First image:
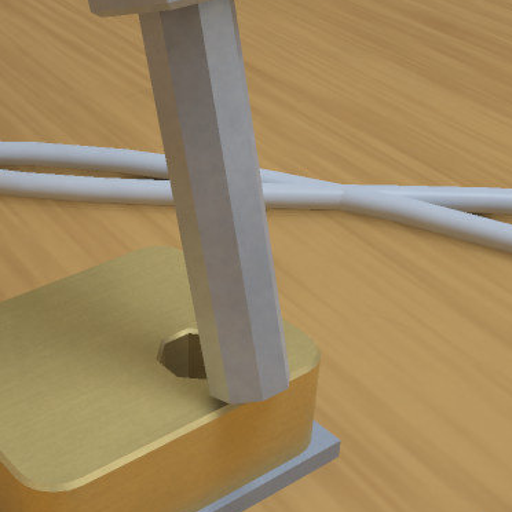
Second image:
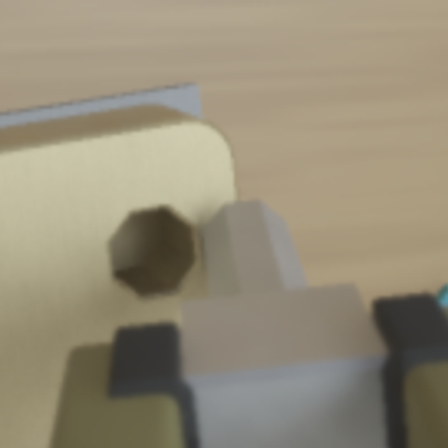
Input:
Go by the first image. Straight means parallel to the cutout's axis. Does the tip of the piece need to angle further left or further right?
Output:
Further left

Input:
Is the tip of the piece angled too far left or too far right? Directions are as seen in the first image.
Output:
Too far right

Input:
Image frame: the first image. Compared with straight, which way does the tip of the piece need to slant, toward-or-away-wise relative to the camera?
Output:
Away from the camera

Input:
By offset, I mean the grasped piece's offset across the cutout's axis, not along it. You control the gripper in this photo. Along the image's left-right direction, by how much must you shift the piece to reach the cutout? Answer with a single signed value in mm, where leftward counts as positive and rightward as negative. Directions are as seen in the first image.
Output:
+9.2 mm

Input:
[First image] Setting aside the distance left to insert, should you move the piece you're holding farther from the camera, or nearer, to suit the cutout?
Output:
Farther

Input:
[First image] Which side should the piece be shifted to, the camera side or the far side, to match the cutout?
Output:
The far side, 11.3 mm.
